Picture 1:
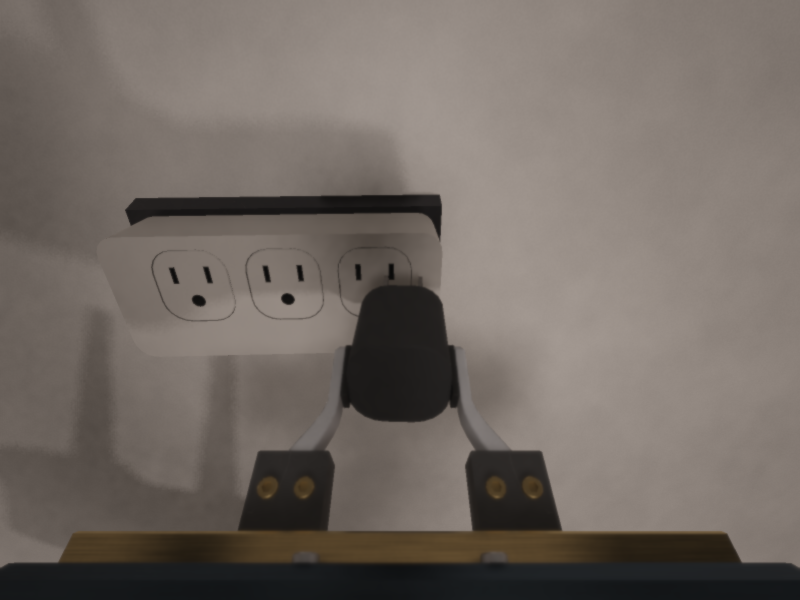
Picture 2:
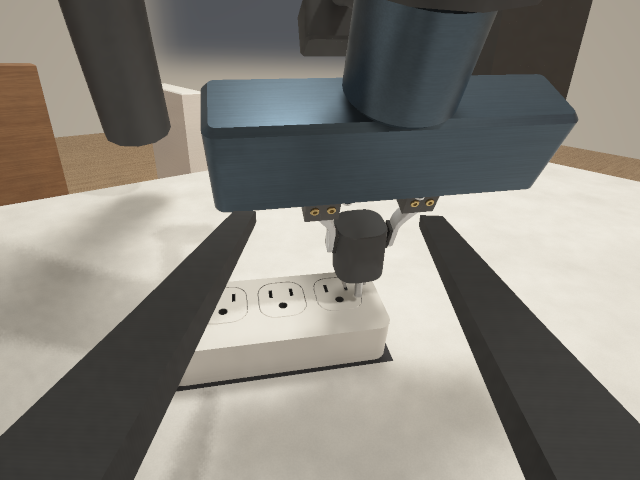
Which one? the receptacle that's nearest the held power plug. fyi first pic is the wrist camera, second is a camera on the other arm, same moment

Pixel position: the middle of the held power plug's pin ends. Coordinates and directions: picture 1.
x=403, y=294
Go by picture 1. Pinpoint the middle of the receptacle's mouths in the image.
x=375, y=284
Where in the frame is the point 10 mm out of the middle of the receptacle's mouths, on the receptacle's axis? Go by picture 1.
x=374, y=296
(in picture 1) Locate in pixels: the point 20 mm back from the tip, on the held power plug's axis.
x=401, y=324
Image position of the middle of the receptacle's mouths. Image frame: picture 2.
x=337, y=293
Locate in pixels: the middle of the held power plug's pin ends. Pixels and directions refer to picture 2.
x=355, y=288
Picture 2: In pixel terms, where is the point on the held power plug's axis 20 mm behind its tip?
x=357, y=264
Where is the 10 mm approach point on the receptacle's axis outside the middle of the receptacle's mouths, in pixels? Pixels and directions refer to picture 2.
x=338, y=280
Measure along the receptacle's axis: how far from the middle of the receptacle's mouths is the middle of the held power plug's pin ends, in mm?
4.3 mm
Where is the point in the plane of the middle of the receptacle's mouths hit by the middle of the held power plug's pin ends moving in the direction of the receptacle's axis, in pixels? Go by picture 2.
x=354, y=294
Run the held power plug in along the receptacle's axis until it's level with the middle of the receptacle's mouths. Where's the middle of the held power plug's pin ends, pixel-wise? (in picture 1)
x=402, y=289
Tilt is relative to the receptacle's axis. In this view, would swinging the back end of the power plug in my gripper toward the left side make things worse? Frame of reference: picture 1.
Yes
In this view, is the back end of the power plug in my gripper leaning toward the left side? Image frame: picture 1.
Yes
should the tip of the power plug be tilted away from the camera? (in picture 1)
yes
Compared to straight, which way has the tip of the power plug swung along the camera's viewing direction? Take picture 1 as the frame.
Toward the camera
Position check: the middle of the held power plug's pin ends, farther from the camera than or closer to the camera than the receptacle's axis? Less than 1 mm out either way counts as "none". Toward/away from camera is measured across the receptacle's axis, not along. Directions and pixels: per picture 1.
Farther
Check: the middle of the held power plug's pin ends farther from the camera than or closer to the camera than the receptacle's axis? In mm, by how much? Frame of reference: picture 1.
2.5 mm farther
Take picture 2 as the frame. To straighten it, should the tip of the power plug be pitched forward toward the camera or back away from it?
The tip should be pitched forward toward the camera.
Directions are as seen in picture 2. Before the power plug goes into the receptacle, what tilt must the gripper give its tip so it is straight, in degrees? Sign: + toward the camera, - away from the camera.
+3°
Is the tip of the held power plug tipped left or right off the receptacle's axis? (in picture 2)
Right
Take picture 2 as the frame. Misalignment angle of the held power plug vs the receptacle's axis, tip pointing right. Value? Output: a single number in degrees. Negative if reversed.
3
